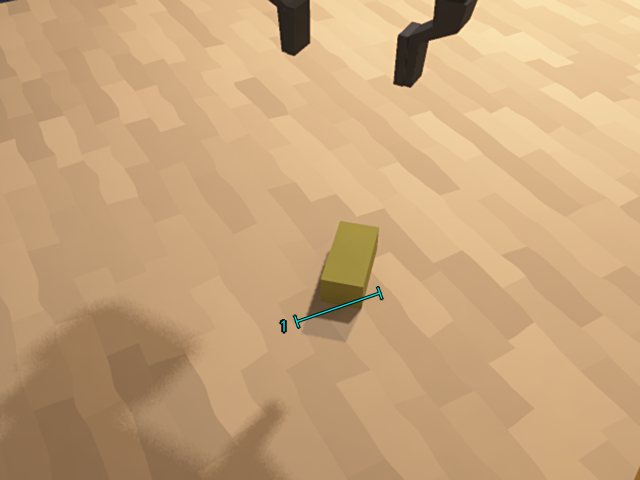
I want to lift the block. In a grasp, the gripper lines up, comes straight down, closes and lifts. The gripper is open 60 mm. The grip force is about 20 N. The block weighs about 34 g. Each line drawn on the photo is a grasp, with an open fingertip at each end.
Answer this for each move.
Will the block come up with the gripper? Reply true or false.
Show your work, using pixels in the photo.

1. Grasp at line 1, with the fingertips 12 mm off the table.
Open fingertips: (296, 321) and (379, 293)
Way in: clear.
The fingers overlap it by 10 mm from their tips.
They only catch its edge, so the first finger pushes it aside.
Answer: false
